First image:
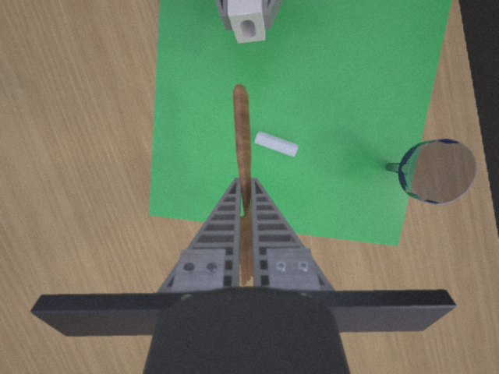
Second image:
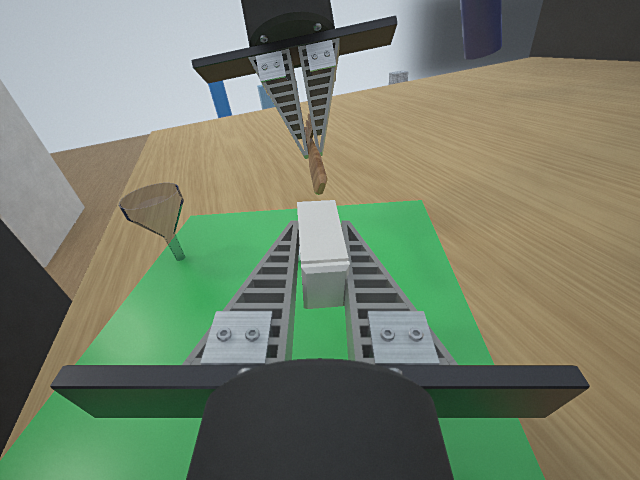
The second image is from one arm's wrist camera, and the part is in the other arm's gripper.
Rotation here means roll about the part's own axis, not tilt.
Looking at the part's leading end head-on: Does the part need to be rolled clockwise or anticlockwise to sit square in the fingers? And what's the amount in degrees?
Anticlockwise, 28°
